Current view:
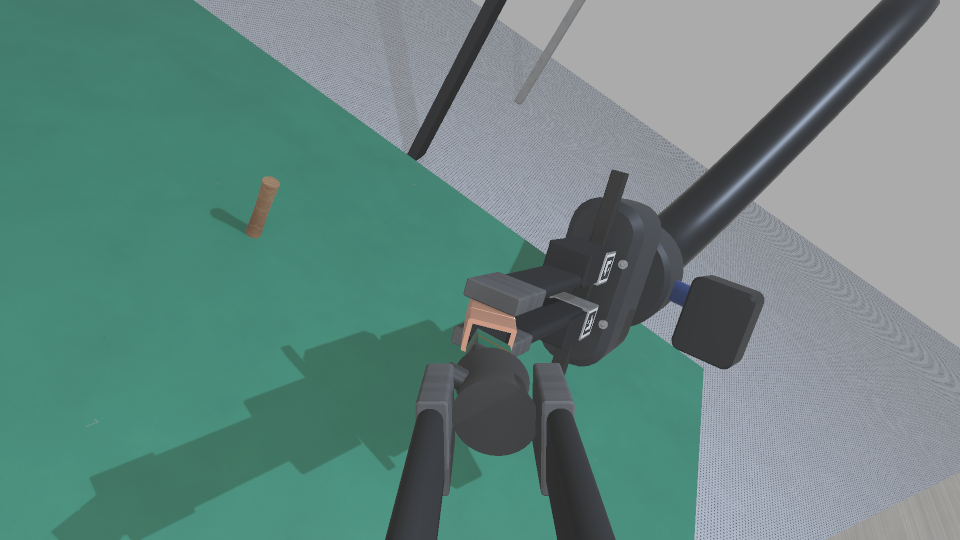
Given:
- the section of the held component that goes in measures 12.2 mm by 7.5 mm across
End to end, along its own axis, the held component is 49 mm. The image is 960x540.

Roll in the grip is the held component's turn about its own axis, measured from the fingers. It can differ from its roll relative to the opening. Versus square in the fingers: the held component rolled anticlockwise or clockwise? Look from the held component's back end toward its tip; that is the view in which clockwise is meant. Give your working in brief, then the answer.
Across its tip, its midline runs from [472, 337] to [503, 354]
Square in the fingers, that would run from [470, 346] to [505, 345]
So it's rolled about 30° clockwise
=> Clockwise

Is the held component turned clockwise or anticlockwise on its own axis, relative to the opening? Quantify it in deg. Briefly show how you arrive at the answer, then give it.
Across its tip, its midline runs from [472, 337] to [503, 354]
Matched to the opening, that would run from [470, 341] to [505, 350]
So it's rolled about 15° clockwise
=> Clockwise, 15 degrees

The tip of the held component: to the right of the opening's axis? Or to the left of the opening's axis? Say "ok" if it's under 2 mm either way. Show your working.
Tip at [487, 345], opening at [488, 340]
Gap along the axis ≈ 5.5 mm
Pushed straight in, it lands at [488, 339]
Its miss has a component of 0.6 px to the left
Scale that way ≈ 3.0 px/mm
Offset = 0.6 / 3.0 = 0.2 mm
=> ok

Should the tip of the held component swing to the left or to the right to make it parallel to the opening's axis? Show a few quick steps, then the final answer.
Tip at [487, 345]
30 mm back along its center line: [492, 385]
If it were straight, that would be at [487, 386]
The difference has a component of 4.8 px to the right
At about 3.65 px/mm, that's 4.8 / 3.65 = 1.3 mm
Its back end leans asin(1.3 / 30) = 2° that way, so its tip points to the left
=> Right
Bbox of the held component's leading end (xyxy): [466, 328, 509, 363]
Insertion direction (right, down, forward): [0.02, -0.24, 0.97]
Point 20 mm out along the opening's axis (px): [488, 363]
